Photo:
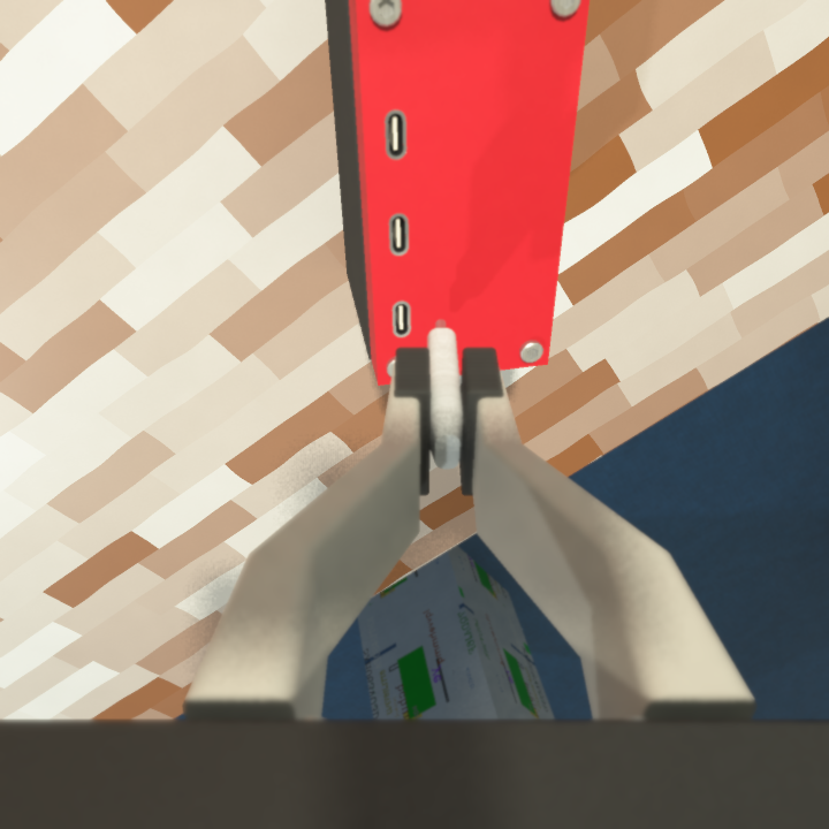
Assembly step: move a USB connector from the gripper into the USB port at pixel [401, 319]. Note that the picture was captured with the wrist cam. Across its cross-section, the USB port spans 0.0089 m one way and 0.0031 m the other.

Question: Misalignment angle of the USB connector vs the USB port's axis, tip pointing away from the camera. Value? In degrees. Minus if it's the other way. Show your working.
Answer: If it were straight, the USB connector would be seen about 34° from end-on
It's seen about 30° from end-on
Its rear end leans 34 - 30 = 4° towards the camera, so its tip points away from the camera
Answer: +4
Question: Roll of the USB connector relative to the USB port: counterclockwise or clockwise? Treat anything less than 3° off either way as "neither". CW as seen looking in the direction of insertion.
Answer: neither
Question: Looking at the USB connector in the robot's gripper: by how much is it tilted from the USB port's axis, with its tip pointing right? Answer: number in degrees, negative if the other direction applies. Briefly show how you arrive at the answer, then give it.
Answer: Tip at (440, 333)
30 mm back along its center line: (444, 405)
If it were straight, that would be at (471, 406)
The difference has a component of 24.5 px left
At about 4.74 px/mm, that's 24.5 / 4.74 = 5.2 mm
Its rear end leans asin(5.2 / 30) = 10° that way, so its tip points right
Answer: +10
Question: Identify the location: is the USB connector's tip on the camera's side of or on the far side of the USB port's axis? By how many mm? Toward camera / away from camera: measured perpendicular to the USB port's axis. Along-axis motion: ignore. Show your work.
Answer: Tip at (440, 333), USB port at (401, 319)
Gap along the axis ≈ 7.4 mm
Pushed straight in, it lands at (434, 318)
Its miss has a component of 11.4 px away from the camera
Scale that way ≈ 3.41 px/mm
Offset = 11.4 / 3.41 = 3.3 mm
Answer: Far side, 3.3 mm
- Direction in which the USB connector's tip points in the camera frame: [0.00, -0.59, 0.81]
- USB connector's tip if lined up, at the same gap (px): (406, 334)
